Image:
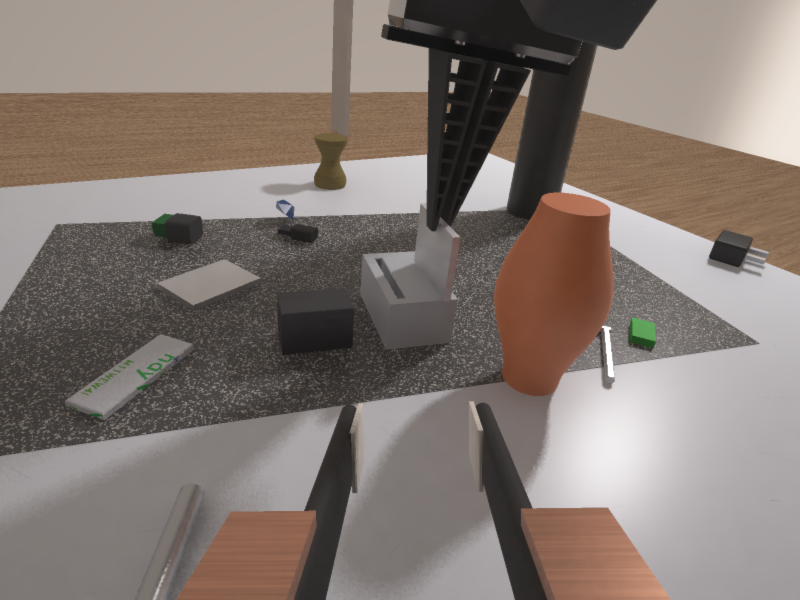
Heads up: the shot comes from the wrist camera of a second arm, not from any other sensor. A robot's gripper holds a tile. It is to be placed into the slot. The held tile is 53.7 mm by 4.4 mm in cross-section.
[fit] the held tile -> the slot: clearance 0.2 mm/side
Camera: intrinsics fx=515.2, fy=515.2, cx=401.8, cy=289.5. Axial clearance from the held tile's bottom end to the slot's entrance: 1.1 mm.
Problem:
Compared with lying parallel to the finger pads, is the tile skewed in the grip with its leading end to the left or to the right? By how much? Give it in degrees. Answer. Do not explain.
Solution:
right, 6°

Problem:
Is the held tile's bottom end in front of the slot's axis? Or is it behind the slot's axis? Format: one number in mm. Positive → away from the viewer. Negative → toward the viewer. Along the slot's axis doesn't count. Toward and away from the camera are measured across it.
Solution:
-0.7

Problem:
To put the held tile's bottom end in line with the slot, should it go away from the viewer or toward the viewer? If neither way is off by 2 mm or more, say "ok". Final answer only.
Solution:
ok

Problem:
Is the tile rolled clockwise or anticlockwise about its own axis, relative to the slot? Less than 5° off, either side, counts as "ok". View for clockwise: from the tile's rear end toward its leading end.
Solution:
ok
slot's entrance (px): [389, 276]
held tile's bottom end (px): [431, 280]
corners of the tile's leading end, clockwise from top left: [413, 261], [420, 261], [450, 301], [443, 302]
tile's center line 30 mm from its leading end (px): [436, 236]
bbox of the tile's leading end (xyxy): [413, 261, 450, 302]
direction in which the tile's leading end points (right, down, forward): [-0.09, 0.87, 0.48]
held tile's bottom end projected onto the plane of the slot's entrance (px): [430, 281]
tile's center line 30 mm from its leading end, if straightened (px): [436, 236]
